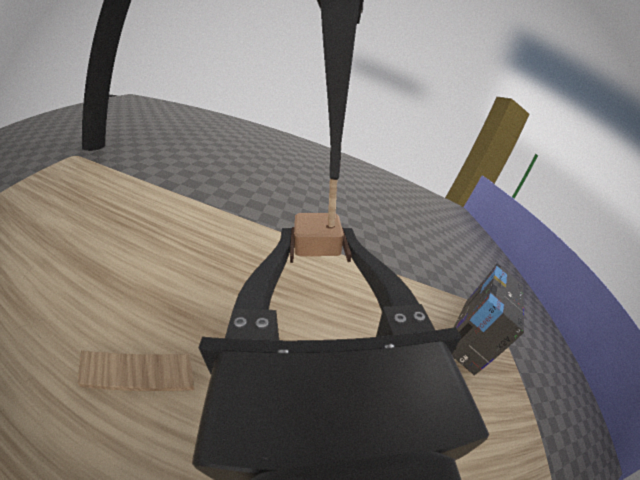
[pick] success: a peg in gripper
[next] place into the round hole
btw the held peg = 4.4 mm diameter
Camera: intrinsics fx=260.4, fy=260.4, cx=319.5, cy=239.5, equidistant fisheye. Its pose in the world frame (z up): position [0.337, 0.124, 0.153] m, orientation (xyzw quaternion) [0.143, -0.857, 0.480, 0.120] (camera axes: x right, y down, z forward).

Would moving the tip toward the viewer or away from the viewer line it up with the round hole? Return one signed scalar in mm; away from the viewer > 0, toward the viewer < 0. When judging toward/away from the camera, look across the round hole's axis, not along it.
+3.3

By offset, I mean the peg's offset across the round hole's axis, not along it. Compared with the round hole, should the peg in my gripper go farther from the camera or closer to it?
It should go farther from the camera.

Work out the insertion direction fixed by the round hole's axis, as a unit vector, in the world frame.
[-0.31, -0.04, -0.95]

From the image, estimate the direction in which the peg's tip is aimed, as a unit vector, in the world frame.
[-0.32, -0.07, -0.95]
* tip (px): (331, 225)
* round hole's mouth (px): (330, 226)
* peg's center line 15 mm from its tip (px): (332, 204)
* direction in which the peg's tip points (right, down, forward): [-0.02, 0.83, 0.56]
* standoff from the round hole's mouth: 2.6 mm
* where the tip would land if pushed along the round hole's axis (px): (331, 228)
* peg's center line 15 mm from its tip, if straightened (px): (332, 203)
